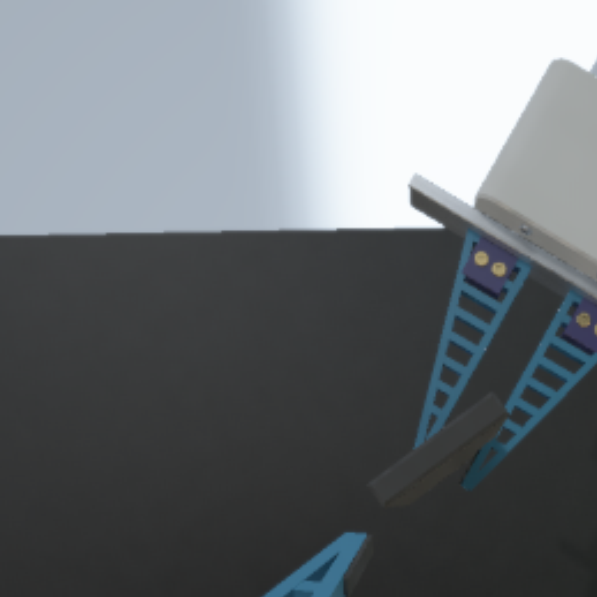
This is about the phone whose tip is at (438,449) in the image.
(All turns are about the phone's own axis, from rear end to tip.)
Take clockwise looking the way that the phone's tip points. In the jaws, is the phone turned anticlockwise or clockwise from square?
Anticlockwise
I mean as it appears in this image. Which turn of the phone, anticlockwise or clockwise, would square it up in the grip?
Anticlockwise
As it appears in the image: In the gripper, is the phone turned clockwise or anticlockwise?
Clockwise
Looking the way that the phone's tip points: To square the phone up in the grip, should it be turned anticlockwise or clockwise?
Clockwise
